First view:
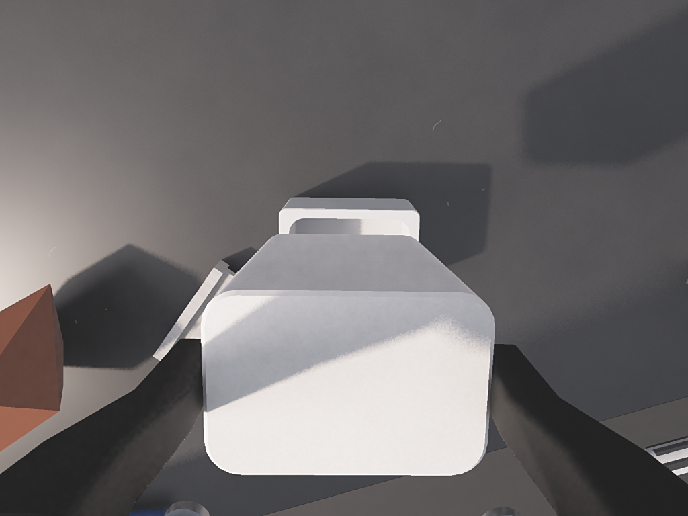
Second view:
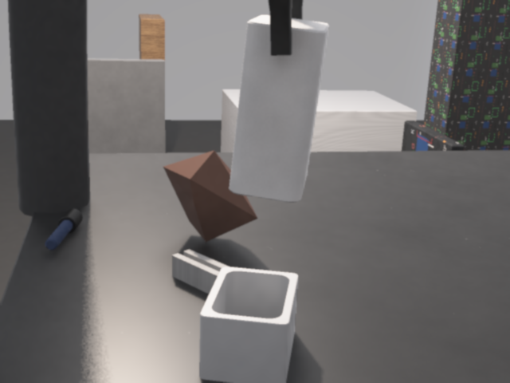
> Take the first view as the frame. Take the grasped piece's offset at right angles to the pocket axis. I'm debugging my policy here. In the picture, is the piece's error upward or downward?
Upward

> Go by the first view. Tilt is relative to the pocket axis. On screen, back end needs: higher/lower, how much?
Lower, 5°

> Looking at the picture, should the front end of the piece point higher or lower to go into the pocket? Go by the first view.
higher

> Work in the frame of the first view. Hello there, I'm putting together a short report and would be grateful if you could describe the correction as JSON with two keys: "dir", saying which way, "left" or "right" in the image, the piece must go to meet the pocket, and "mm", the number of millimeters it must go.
{"dir": "right", "mm": 2.4}

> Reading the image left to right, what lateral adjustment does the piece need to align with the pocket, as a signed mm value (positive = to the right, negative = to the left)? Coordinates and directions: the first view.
+2.4 mm

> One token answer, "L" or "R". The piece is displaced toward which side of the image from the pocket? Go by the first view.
L
